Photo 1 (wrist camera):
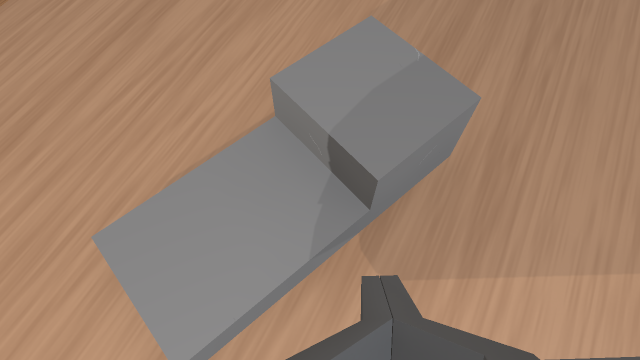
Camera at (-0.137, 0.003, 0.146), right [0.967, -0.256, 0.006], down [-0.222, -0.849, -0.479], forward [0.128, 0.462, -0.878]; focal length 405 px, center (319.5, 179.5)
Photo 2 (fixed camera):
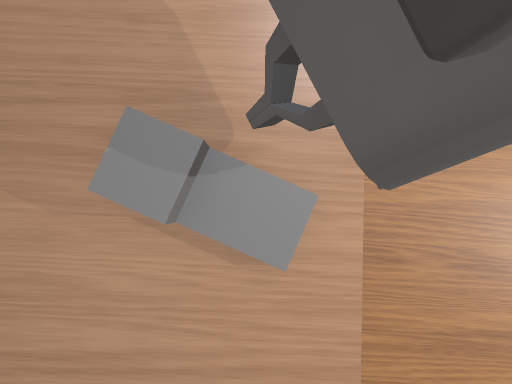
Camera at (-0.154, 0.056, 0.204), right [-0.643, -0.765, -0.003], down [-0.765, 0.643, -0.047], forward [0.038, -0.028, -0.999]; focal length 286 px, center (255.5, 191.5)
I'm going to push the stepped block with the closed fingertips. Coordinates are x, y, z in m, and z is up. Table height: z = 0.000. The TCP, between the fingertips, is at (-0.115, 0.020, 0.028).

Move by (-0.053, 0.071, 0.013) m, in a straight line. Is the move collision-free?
Yes.
